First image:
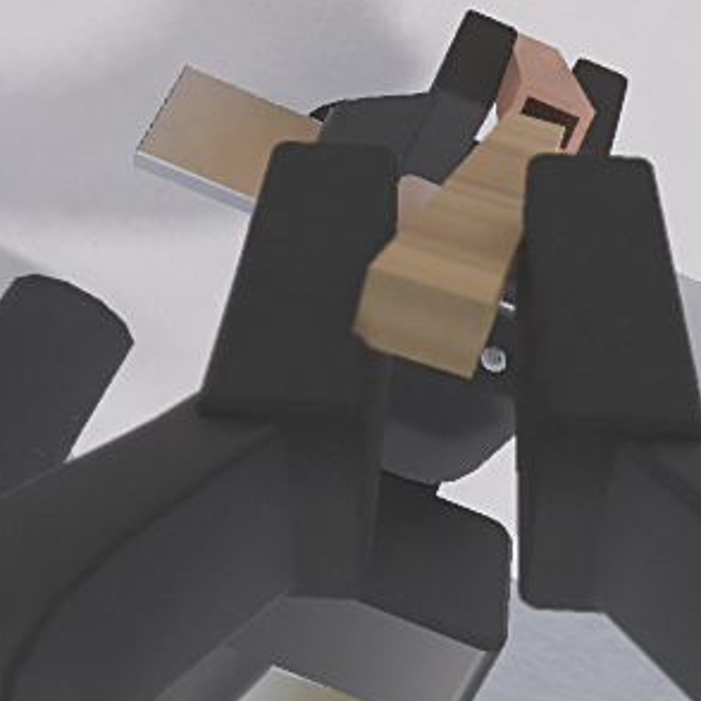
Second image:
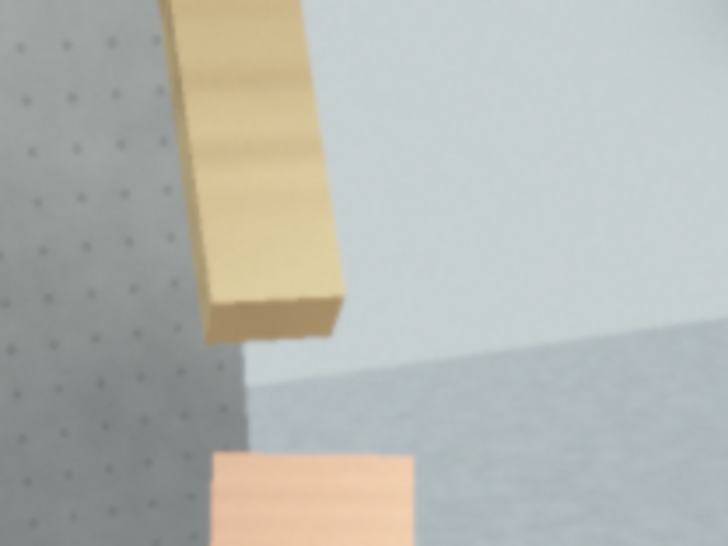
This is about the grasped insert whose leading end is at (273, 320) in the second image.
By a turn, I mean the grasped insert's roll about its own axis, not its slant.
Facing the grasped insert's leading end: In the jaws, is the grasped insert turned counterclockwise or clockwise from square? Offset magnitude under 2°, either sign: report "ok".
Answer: Counterclockwise
